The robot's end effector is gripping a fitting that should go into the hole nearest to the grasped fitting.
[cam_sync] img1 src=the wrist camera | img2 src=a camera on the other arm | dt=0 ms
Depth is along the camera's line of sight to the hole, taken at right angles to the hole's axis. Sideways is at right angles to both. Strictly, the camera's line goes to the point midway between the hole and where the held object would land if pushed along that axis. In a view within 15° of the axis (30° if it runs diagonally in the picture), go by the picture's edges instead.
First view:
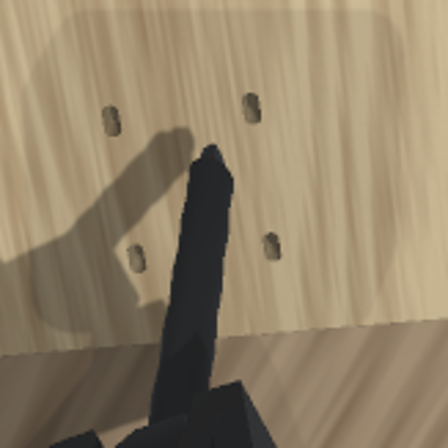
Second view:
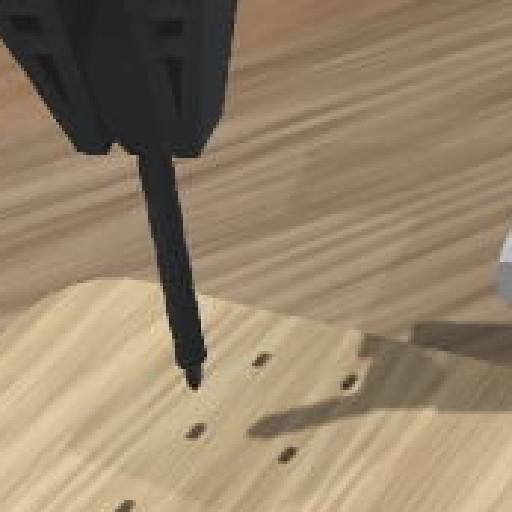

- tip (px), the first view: (215, 152)
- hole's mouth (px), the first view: (251, 108)
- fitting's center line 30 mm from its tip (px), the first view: (184, 371)
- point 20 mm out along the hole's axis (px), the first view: (232, 211)
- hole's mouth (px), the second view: (196, 431)
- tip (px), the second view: (196, 385)
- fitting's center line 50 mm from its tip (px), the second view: (135, 55)
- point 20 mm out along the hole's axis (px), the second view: (169, 322)
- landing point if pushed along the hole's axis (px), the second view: (209, 438)
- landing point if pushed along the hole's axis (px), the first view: (225, 104)
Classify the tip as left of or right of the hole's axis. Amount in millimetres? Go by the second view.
right, 1.5 mm
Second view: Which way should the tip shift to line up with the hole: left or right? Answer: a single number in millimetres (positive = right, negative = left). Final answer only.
-1.5
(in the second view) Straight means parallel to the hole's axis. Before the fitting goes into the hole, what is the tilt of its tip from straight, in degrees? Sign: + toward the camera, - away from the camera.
+5°
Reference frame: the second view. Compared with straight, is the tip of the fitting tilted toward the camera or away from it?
The tip is tilted 5° toward the camera.
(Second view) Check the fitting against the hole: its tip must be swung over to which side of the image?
Right
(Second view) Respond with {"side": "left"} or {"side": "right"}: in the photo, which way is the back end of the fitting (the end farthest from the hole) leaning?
{"side": "right"}
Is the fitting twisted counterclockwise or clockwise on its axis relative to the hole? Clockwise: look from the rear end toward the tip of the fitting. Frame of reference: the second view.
counterclockwise
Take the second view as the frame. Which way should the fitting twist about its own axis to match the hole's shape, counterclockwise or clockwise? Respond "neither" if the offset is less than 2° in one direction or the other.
clockwise
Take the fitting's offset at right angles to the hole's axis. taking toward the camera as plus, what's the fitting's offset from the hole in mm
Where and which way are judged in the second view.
+2.4 mm
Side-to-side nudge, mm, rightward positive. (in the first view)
2.9 mm
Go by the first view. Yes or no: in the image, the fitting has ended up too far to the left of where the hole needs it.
Yes
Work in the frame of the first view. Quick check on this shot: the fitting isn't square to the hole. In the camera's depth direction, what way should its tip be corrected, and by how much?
Away from the camera, 5°
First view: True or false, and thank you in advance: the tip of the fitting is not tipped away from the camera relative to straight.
True
